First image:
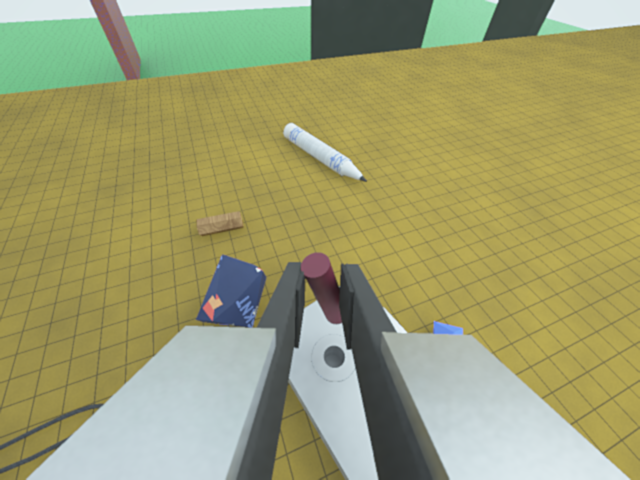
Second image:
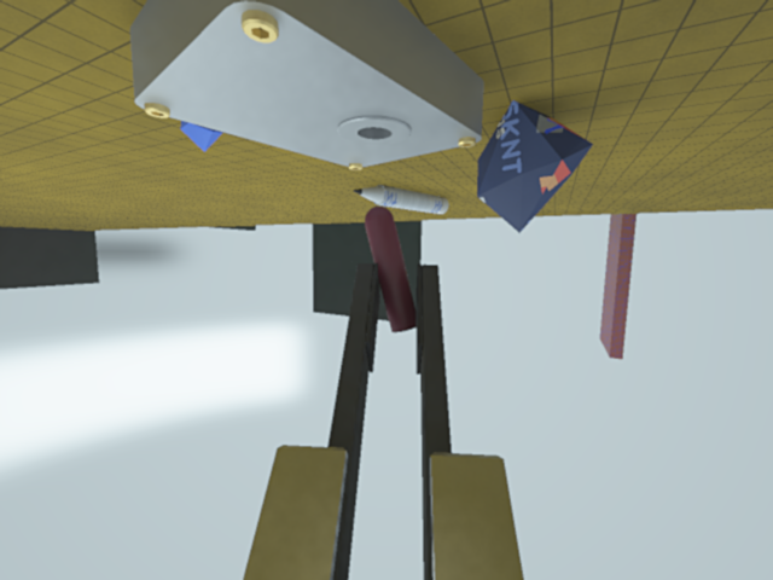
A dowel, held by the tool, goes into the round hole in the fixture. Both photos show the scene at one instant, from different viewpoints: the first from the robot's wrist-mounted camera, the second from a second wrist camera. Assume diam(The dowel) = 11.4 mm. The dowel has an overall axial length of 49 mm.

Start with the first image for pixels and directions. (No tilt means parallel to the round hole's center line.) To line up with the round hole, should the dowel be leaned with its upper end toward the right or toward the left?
Its upper end should be leaned toward the right.
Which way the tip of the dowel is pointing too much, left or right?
It points too much to the right.
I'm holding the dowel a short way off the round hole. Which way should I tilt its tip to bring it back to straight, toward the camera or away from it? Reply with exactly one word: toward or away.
toward
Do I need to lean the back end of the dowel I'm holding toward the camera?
No.
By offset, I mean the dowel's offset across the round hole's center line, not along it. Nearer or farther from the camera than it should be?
farther
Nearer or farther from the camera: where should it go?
nearer
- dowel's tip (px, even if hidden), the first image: (338, 317)
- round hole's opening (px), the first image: (334, 356)
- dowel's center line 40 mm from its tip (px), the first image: (320, 276)
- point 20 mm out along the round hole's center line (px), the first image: (337, 343)
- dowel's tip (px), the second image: (375, 206)
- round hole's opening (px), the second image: (374, 133)
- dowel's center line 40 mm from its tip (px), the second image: (400, 307)
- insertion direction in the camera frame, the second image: [0.01, -0.99, -0.11]
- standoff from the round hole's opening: 23 mm
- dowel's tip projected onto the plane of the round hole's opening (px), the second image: (376, 145)
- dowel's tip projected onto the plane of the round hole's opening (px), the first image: (335, 334)
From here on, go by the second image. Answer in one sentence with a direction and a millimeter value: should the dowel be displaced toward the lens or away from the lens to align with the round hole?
It should be displaced 12 mm toward the lens.
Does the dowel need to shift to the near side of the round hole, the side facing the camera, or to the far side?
near
